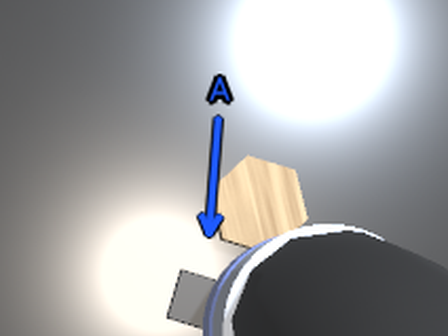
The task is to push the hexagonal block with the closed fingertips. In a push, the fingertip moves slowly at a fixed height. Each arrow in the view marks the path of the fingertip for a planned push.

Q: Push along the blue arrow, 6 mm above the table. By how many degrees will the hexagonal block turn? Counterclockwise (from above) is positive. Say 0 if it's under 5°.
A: 38
